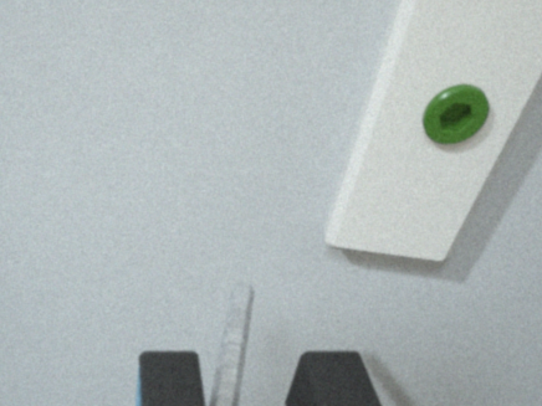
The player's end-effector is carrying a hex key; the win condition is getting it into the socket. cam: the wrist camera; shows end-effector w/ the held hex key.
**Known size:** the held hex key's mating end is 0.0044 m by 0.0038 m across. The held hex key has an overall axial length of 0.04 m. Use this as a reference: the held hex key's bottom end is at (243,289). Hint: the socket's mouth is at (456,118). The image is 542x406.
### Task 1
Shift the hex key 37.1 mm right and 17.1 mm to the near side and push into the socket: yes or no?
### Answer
No. Swing the hex key's back end 3.1° to the far side, pivoting on its tip. Then make that move, and push it straight in.

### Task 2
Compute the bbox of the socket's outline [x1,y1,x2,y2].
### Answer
[440, 104, 472, 131]

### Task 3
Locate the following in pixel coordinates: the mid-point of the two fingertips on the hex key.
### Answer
(243,378)

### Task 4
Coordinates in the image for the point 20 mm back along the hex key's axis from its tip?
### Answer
(231,359)

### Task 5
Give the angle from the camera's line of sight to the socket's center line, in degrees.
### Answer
26.8

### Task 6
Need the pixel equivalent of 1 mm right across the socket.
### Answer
6.9

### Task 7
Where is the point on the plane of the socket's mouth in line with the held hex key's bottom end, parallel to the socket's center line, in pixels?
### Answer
(251,231)

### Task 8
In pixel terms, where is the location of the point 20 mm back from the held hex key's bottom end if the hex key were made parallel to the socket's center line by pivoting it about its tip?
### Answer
(232,363)
